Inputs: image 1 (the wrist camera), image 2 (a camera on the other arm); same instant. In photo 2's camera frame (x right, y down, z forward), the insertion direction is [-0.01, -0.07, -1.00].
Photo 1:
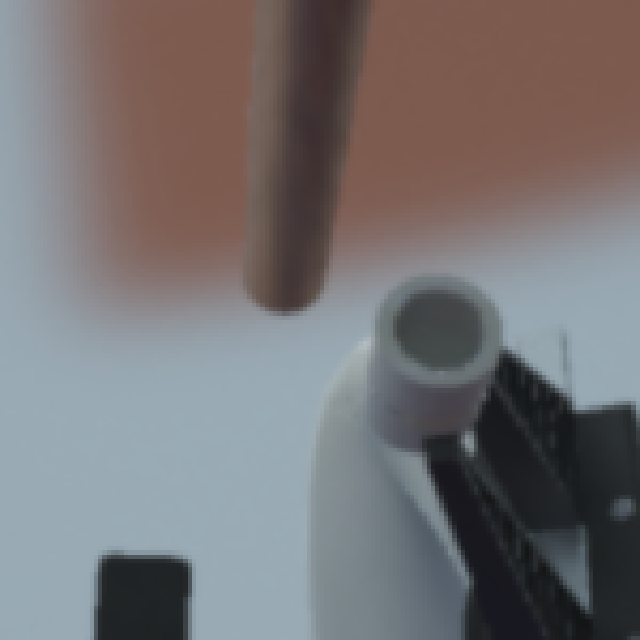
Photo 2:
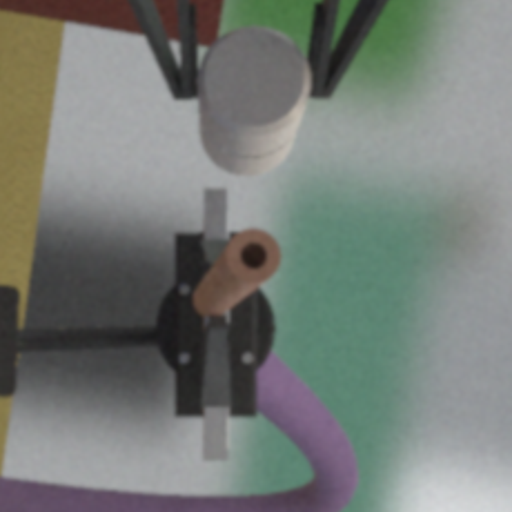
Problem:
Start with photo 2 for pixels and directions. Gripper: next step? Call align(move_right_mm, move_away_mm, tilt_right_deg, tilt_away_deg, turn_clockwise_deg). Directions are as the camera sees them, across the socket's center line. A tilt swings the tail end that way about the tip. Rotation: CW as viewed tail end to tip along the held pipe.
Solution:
align(-7.3, 24.7, 6, 1, 0)
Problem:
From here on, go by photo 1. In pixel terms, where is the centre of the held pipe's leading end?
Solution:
(284, 276)
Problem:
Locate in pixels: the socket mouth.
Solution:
(439, 329)
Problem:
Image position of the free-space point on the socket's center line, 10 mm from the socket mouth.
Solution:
(448, 298)
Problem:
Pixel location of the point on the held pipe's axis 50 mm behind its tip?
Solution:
(302, 103)
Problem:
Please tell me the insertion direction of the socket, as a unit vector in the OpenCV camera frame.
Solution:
[0.00, 0.45, 0.89]
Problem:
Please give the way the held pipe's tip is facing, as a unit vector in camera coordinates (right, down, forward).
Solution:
[0.00, 0.36, 0.93]
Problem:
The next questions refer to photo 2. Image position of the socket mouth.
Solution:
(247, 129)
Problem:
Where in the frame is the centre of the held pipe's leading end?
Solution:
(253, 255)
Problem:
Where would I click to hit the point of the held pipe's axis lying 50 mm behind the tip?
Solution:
(226, 283)
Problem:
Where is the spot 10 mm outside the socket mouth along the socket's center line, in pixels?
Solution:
(245, 144)
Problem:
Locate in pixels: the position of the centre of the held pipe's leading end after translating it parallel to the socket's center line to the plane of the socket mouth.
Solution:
(257, 246)
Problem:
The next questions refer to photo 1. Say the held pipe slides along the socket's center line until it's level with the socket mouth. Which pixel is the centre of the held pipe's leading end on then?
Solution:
(281, 315)
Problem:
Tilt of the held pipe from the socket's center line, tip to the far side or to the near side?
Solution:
far side
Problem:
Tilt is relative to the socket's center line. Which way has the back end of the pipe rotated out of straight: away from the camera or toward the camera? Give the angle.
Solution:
Toward the camera, 6°
